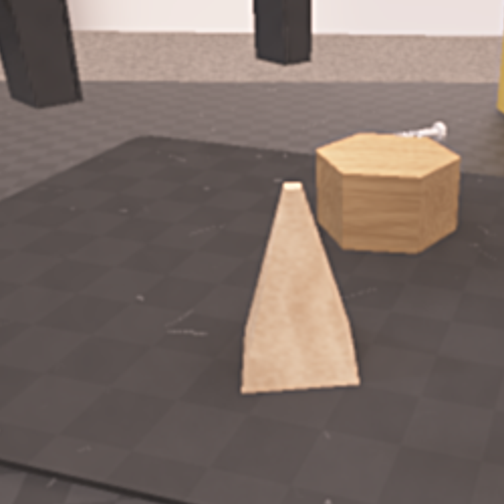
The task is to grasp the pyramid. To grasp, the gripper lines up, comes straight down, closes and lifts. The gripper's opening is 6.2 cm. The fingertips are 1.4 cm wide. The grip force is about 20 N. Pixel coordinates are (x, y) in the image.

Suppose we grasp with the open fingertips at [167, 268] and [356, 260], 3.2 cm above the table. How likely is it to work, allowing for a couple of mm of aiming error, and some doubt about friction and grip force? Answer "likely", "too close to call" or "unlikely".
likely
